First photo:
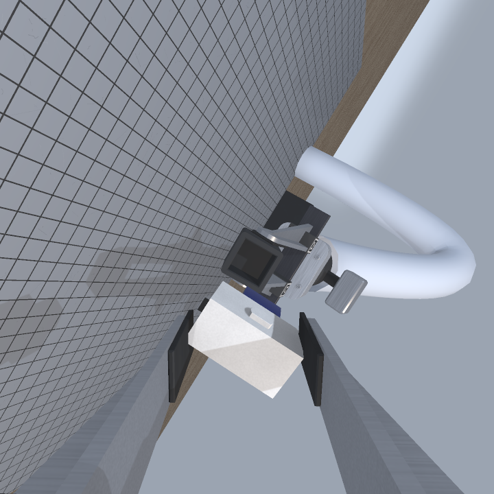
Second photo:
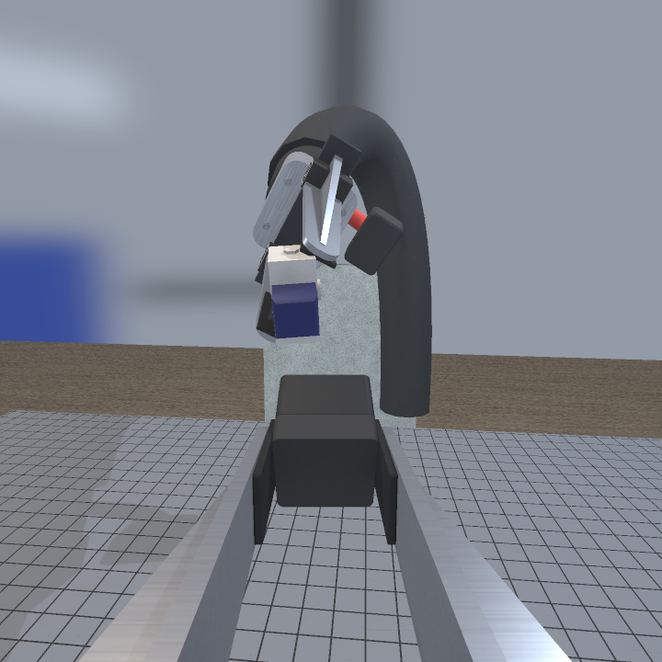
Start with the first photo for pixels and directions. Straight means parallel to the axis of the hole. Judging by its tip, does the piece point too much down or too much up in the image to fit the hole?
up
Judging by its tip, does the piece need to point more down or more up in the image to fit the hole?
down
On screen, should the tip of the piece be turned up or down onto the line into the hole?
down
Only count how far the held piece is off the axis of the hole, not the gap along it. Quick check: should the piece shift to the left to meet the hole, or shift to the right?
It should shift to the left.
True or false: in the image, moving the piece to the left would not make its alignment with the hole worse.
True
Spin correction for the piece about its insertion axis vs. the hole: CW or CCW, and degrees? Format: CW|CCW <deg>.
CCW 2
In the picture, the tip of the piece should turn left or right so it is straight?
left
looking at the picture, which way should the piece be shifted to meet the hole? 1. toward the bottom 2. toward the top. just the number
2
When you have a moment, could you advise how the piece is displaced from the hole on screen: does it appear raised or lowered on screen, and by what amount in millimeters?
Lowered, 14.5 mm
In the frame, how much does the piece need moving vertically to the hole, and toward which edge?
14.5 mm, toward the top edge
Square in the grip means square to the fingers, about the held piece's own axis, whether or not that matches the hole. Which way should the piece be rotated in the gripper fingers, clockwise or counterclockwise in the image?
Counterclockwise
